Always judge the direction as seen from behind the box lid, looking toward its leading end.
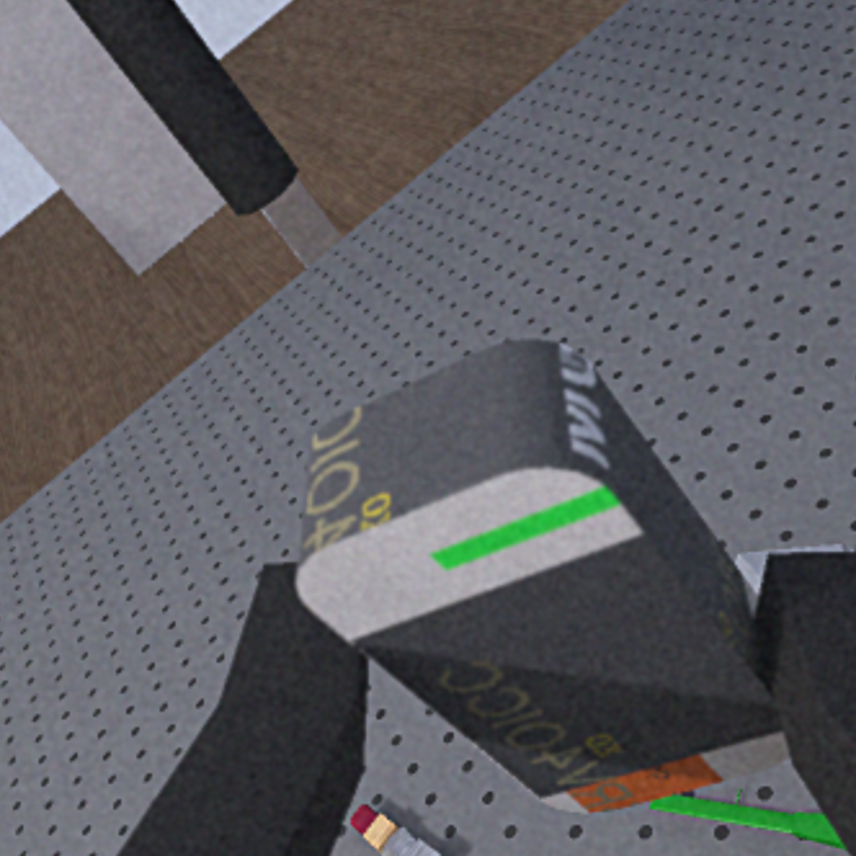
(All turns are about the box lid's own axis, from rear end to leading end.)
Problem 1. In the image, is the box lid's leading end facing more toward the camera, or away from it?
Away
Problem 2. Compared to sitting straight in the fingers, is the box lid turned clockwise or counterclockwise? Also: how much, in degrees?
Counterclockwise, 30 deg
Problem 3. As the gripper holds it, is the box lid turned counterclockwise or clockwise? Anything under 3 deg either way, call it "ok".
Counterclockwise
